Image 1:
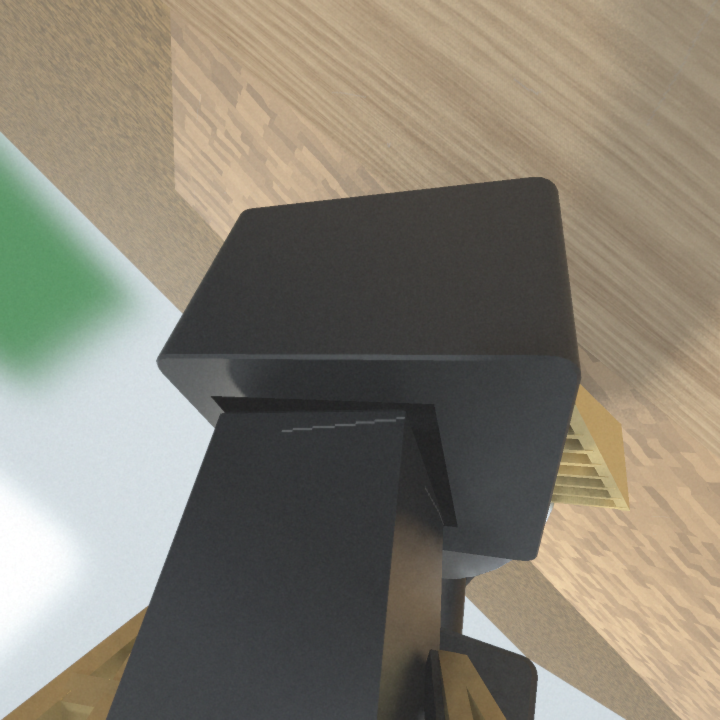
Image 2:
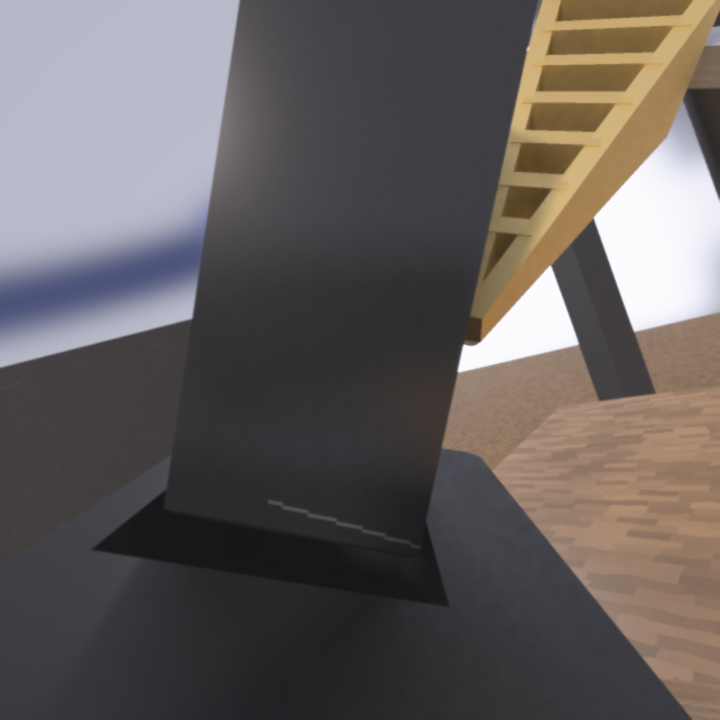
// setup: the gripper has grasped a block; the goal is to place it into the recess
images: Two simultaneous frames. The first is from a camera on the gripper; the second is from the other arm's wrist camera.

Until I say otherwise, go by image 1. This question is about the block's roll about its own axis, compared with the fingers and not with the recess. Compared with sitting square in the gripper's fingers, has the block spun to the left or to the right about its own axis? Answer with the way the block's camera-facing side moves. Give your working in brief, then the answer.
Across its leading end, its midline runs from x=281, y=468 to x=424, y=472
Square in the fingers, that would run from x=275, y=456 to x=423, y=483
So it's rolled about 21° to the left
=> Left
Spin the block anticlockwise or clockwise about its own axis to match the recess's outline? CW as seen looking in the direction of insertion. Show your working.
Across its leading end, its midline runs from x=281, y=468 to x=424, y=472
Matched to the recess, that would run from x=280, y=467 to x=424, y=473
So it's rolled about 2° anticlockwise
=> Clockwise
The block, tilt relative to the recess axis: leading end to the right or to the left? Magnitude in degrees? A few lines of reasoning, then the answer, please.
Leading end at x=349, y=469
30 mm back along its center line: x=316, y=665
If it were straight, that would be at x=306, y=663
The difference has a component of 10.2 px to the right
At about 6.95 px/mm, that's 10.2 / 6.95 = 1.5 mm
Its rear end leans asin(1.5 / 30) = 3° that way, so its leading end points to the left
=> 3° left
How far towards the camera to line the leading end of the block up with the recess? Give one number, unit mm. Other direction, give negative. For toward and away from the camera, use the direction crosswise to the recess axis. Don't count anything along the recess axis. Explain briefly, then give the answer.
Image 1: leading end at x=349, y=469, recess at x=353, y=472
Image 2: leading end at x=311, y=471, recess at x=306, y=485
Let g be the gap along the axis, d the offset away from image 1's camera, and s the offset to the right in image 1
s ≈ -0.9 mm
In image 1 it looks -0.2 mm out along the axis: 0.93 g + 0.37 d = -0.2
In image 2 it looks 2.2 mm out along the axis: 0.93 g - 0.33 d - 0.15 s = 2.2
Solving: g = 1.1 mm, d = -3.2 mm
=> -3.2
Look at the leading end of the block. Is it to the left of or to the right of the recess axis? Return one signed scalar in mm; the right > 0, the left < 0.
-0.9
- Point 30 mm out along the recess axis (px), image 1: x=314, y=657
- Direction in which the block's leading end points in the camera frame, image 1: [0.15, -0.80, 0.59]
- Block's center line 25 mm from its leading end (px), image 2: x=339, y=318
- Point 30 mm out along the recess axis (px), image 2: x=332, y=290
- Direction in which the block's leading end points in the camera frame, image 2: [-0.19, 0.98, 0.10]
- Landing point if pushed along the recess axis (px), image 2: x=310, y=478
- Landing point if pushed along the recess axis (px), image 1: x=350, y=464
